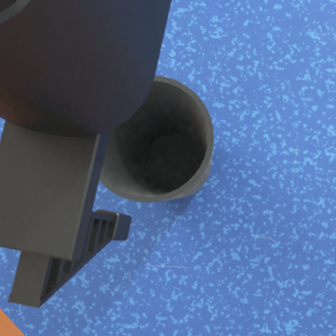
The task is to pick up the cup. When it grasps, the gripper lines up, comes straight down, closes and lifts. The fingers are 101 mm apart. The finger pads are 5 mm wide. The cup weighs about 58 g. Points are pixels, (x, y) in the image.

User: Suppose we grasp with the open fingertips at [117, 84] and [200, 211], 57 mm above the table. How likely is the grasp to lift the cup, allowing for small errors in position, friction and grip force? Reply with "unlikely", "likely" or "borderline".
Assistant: likely
